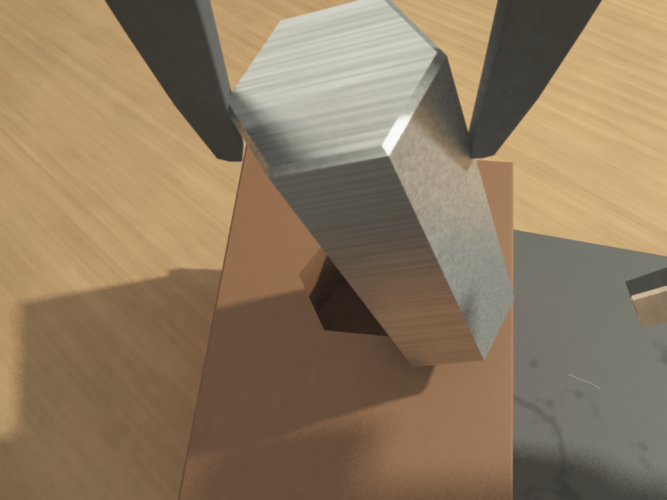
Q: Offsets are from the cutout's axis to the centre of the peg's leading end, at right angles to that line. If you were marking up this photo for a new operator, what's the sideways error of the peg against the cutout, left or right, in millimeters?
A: Right, 25.9 mm
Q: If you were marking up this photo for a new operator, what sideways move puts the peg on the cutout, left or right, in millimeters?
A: Left, 25.9 mm
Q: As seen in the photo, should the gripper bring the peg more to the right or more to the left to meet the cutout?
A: It should bring it more to the left.
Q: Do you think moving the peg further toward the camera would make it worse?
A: Yes
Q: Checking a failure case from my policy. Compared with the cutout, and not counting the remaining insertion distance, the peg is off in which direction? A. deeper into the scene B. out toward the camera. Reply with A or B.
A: B
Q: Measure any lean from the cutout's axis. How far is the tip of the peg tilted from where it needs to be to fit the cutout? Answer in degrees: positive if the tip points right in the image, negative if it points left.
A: +17°
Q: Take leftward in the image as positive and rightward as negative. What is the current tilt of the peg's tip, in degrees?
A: -17°
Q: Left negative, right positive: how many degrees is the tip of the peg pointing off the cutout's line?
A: 17°
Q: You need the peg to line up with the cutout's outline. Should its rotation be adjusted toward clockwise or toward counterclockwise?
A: It should be adjusted toward clockwise.
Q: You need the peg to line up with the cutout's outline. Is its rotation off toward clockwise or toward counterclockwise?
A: It's off toward counterclockwise.
